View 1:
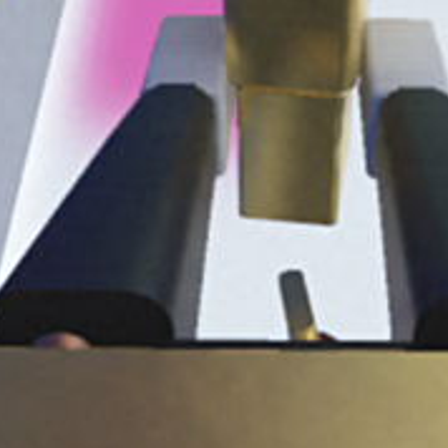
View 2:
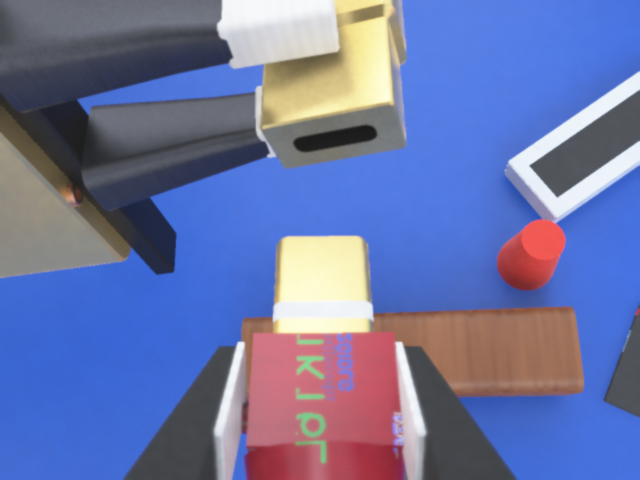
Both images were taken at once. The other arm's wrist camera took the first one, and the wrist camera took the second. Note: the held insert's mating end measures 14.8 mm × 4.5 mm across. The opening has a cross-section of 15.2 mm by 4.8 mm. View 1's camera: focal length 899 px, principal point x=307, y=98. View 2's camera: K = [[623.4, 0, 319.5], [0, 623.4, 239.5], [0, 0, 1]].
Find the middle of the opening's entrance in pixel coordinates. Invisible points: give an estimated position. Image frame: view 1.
x=298, y=176

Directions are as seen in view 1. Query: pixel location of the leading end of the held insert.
x=295, y=298

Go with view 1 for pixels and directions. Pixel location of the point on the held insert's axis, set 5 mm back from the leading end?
x=299, y=322

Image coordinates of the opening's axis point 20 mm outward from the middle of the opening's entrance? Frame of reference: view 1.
x=295, y=283

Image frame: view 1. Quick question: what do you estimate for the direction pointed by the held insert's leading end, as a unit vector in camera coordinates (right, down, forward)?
[-0.13, -0.86, -0.50]

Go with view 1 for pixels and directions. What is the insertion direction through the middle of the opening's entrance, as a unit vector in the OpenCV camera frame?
[0.02, -0.88, -0.47]

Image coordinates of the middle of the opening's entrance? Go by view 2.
x=334, y=139

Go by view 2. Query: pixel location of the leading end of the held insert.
x=322, y=244

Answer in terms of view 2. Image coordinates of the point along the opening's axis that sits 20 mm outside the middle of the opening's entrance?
x=336, y=238

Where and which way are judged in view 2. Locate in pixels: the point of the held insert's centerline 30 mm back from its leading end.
x=324, y=424

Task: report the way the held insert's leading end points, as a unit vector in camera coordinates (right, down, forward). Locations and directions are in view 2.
[-0.01, -0.80, 0.60]

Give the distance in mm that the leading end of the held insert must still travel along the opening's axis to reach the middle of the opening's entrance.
20.9 mm

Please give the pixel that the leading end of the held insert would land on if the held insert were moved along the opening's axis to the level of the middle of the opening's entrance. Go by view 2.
x=321, y=140

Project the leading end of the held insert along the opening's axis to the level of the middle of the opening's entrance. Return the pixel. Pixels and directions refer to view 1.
x=298, y=185

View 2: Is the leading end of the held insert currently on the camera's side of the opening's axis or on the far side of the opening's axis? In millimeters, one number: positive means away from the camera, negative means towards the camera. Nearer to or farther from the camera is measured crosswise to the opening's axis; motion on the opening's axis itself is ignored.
0.4

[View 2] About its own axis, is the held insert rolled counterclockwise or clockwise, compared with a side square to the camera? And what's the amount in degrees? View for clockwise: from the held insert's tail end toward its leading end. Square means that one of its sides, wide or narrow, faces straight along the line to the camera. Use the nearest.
clockwise, 1°

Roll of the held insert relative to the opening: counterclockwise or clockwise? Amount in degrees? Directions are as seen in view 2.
clockwise, 17°

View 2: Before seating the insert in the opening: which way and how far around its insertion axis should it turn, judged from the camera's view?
counterclockwise 17°

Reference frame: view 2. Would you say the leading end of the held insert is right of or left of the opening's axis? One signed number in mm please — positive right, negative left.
-2.4

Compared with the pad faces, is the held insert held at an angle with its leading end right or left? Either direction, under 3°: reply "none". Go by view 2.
none

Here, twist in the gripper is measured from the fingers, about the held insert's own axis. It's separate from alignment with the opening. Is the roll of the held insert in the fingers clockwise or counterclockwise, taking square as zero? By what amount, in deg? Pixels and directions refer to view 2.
0°

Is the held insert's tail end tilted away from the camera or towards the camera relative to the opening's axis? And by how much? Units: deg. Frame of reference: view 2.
towards, 9°

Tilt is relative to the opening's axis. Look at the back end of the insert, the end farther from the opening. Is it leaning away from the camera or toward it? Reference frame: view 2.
Toward it
